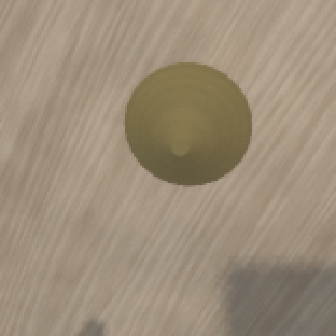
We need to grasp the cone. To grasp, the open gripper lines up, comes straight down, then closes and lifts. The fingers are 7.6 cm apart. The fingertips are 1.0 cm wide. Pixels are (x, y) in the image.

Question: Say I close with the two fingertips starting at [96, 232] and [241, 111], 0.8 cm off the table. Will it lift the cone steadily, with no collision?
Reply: No
